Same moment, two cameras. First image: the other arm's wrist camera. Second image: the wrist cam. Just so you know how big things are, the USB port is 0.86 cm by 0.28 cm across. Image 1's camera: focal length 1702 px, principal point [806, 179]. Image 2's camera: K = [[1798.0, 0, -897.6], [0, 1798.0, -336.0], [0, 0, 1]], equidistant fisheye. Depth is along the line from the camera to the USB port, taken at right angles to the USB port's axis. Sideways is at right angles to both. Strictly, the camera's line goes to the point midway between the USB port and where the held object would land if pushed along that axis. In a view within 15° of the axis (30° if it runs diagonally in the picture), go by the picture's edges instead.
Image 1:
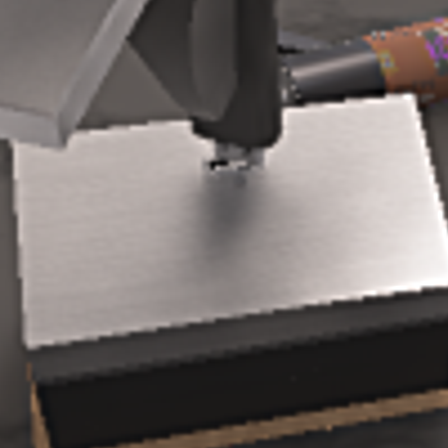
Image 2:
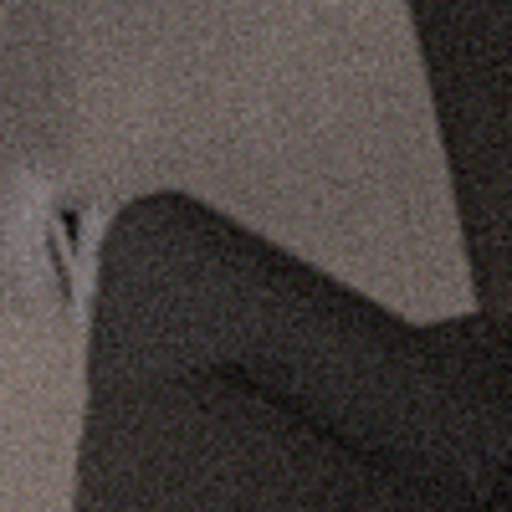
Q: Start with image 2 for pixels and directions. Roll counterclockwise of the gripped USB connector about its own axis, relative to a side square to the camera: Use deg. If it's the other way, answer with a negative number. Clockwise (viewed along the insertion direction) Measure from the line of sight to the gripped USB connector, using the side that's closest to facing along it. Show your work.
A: Across its tip, its midline runs from [81, 319] to [97, 202]
Square to the camera, that would run from [53, 313] to [125, 209]
So it's rolled about 35° counterclockwise
Answer: 35

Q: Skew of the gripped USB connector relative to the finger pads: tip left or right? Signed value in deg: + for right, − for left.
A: 1

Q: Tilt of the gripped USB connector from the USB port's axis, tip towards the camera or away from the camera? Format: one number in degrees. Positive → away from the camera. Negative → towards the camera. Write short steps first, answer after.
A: If it were straight, the gripped USB connector would be seen about 37° from end-on
It's seen about 36° from end-on
Its tail end leans 37 - 36 = 1° towards the camera, so its tip points away from the camera
Answer: 1

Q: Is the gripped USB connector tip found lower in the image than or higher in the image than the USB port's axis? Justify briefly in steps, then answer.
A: Tip at [89, 261], USB port at [74, 265]
Gap along the axis ≈ 1.6 mm
Pushed straight in, it lands at [78, 254]
Its miss has a component of 11.2 px up in the image
Scale that way ≈ 15.33 px/mm
Offset = 11.2 / 15.33 = 0.7 mm
Answer: Higher

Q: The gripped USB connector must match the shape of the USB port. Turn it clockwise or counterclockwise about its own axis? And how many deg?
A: Counterclockwise, 26°
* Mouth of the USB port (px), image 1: [236, 162]
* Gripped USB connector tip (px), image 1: [239, 157]
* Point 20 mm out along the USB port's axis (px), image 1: [227, 79]
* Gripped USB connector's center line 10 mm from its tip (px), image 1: [235, 116]
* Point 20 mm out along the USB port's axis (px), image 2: [232, 376]
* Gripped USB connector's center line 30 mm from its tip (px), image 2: [345, 443]
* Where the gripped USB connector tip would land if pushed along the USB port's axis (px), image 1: [240, 164]

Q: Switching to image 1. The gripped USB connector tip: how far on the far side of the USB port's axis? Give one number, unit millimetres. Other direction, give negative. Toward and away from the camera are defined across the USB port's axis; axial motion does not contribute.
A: -0.5

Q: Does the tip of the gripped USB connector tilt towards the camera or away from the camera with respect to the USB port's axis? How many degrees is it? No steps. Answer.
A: Towards, 1°

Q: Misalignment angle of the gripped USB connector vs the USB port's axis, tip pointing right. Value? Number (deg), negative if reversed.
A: 0

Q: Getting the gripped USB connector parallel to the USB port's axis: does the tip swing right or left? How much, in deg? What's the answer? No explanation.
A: 0°

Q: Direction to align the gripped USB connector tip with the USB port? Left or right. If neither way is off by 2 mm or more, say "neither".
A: neither
